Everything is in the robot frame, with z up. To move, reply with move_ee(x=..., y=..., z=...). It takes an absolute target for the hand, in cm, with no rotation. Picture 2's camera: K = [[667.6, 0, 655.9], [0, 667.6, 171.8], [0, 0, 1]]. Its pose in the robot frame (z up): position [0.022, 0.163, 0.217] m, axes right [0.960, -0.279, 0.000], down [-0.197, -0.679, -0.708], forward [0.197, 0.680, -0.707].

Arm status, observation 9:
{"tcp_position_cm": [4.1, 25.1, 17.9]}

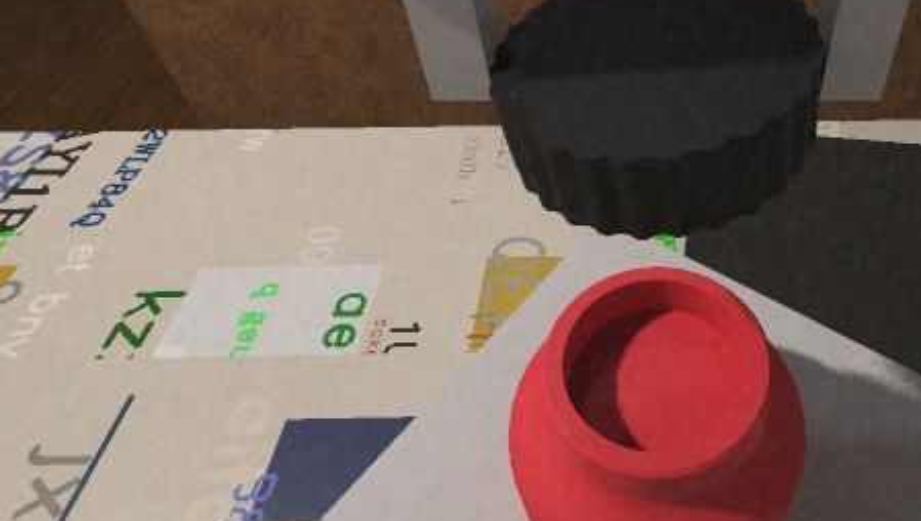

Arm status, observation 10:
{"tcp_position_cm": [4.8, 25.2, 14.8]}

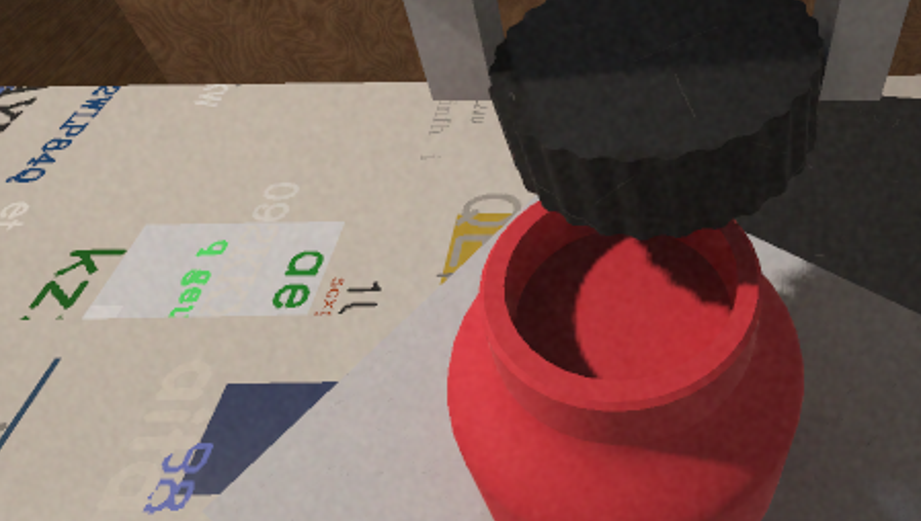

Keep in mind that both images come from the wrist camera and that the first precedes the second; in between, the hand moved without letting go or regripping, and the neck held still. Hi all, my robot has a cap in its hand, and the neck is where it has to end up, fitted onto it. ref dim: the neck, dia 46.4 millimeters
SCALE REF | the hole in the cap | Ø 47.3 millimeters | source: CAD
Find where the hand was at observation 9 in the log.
[4.1, 25.1, 17.9]
